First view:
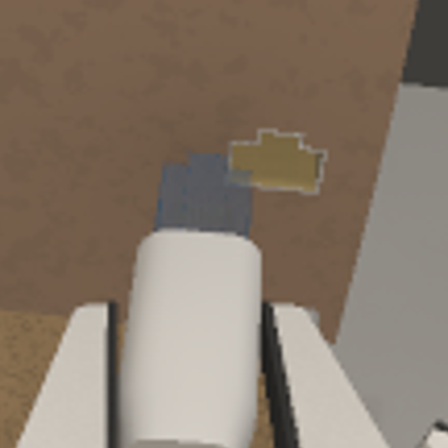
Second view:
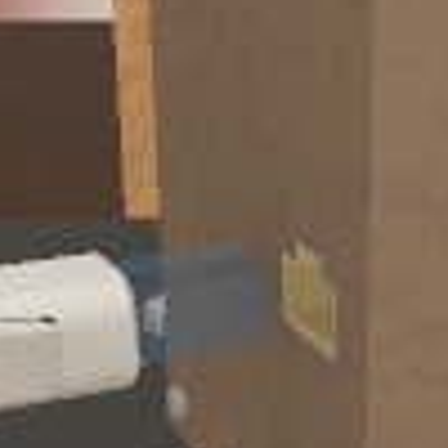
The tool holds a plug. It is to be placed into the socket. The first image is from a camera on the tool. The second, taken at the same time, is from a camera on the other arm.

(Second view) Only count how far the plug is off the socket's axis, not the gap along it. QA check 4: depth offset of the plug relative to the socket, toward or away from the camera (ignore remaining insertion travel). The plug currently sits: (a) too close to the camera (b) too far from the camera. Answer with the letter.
b
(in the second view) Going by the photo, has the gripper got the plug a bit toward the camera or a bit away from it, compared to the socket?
A bit away from the camera, 8.9 mm.
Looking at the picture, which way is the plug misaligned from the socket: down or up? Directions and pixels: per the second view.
Up
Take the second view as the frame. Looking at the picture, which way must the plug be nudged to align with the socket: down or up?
Down
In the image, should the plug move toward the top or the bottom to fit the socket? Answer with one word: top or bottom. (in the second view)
bottom
